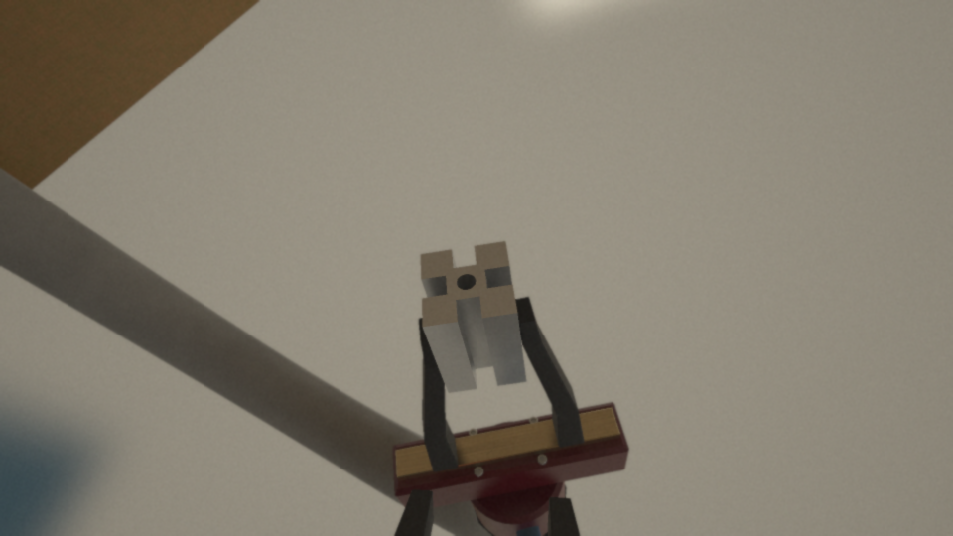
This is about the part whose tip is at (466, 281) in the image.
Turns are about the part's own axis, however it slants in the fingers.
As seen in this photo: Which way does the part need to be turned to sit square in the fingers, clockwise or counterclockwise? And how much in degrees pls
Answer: 3° counterclockwise
